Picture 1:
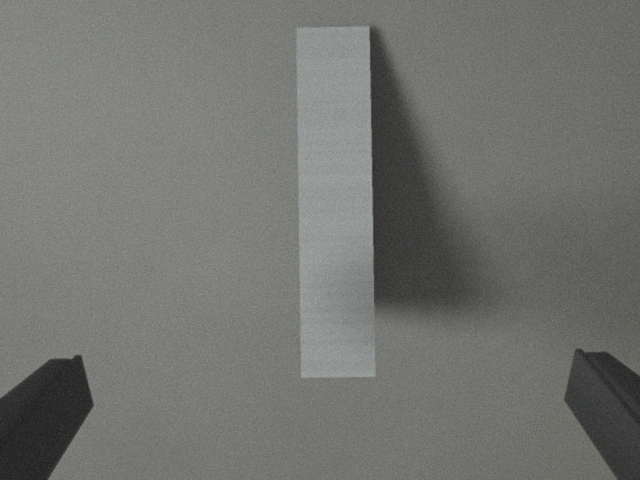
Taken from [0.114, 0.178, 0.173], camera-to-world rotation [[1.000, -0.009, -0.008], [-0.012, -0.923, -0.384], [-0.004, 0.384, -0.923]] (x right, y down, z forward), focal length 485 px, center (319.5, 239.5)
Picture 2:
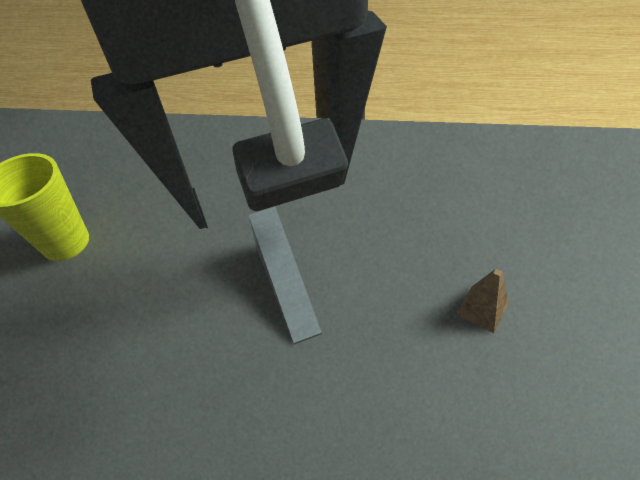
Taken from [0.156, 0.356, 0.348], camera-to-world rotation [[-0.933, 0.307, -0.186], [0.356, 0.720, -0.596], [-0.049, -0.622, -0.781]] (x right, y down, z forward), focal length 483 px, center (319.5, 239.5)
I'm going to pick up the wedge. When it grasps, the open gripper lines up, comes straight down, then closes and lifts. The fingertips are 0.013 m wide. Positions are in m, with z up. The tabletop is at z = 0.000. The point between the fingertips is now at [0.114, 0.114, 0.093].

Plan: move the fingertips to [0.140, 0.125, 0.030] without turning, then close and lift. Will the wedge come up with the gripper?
No.

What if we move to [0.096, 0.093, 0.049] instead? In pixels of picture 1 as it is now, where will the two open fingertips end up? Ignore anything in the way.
[106, 343] and [426, 339]

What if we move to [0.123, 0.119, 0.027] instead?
[200, 236] and [501, 231]

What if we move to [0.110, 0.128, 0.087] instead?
[66, 307] and [544, 300]

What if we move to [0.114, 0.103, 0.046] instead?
[164, 309] and [488, 304]
